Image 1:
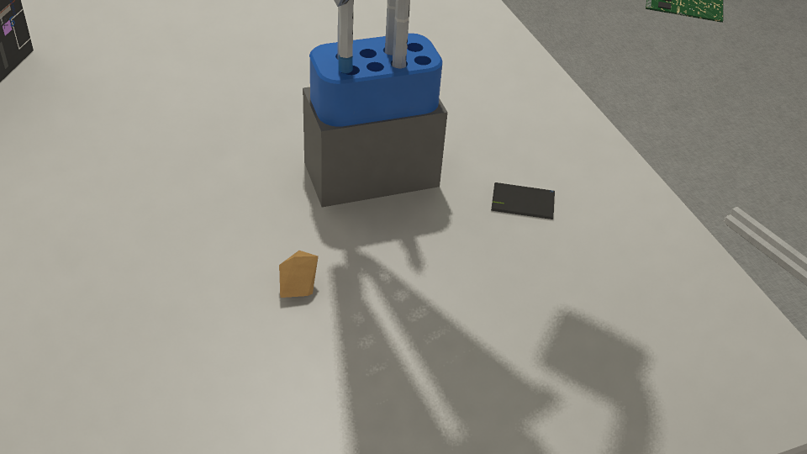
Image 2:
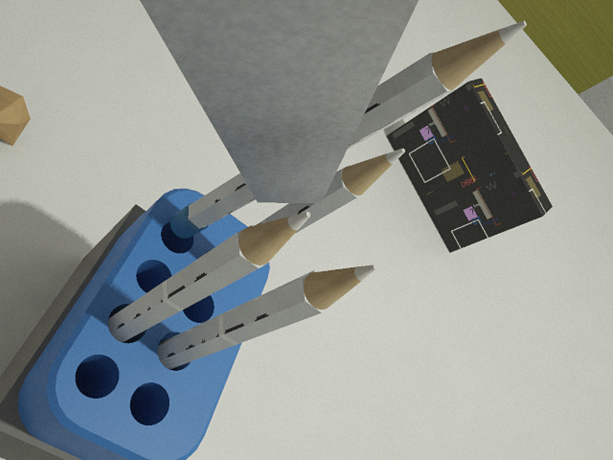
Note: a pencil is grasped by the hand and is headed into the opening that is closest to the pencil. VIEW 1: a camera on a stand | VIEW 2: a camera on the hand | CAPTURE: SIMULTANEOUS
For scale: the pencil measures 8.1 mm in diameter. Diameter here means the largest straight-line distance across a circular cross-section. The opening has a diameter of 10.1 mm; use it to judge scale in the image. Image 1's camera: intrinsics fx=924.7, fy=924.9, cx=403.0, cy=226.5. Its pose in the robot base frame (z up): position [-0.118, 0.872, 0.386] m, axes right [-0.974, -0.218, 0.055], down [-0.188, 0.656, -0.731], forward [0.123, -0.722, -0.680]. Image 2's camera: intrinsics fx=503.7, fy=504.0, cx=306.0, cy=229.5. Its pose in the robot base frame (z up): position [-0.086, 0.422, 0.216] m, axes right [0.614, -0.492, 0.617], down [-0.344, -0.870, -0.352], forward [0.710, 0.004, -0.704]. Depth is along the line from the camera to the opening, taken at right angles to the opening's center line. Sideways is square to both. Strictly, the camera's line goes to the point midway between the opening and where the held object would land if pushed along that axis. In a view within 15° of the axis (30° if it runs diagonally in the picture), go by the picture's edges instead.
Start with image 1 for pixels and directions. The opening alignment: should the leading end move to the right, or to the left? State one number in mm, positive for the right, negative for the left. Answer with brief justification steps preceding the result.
Leading end at (345, 71), opening at (351, 70)
Gap along the axis ≈ 0.4 mm
Pushed straight in, it lands at (345, 71)
Its miss has a component of 5.6 px to the left
Scale that way ≈ 1.76 px/mm
Offset = 5.6 / 1.76 = 3.2 mm
So: +3.2
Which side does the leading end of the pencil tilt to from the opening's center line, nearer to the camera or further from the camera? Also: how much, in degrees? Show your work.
Leading end at (345, 71)
30 mm back along its center line: (346, 22)
If it were straight, that would be at (346, 24)
The difference has a component of 2.4 px further from the camera
At about 0.95 px/mm, that's 2.4 / 0.95 = 2.5 mm
Its back end leans asin(2.5 / 30) = 5° that way, so its leading end points nearer to the camera
So: Nearer, 5 degrees
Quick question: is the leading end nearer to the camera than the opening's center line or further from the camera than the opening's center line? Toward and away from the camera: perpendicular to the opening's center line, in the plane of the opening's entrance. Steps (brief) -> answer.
Image 1: leading end at (345, 71), opening at (351, 70)
Image 2: leading end at (181, 226), opening at (177, 237)
Let g be the gap along the axis, d the offset away from image 1's camera, and s the offset to the right in image 1
s ≈ -3.2 mm
In image 1 it looks -0.7 mm out along the axis: 0.83 g + 0.55 d = -0.7
In image 2 it looks -1.9 mm across the axis (down is positive): 1.0 d + 0.04 s = -1.9
Solving: g = 0.3 mm, d = -1.8 mm
So: Nearer
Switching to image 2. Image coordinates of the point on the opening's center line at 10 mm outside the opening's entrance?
(193, 224)
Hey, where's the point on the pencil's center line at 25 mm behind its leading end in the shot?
(229, 197)
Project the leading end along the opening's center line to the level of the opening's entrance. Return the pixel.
(180, 226)
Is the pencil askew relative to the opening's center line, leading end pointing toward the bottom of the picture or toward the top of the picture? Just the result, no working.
Up
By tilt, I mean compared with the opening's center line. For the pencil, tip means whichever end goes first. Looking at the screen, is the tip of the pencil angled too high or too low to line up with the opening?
Too high
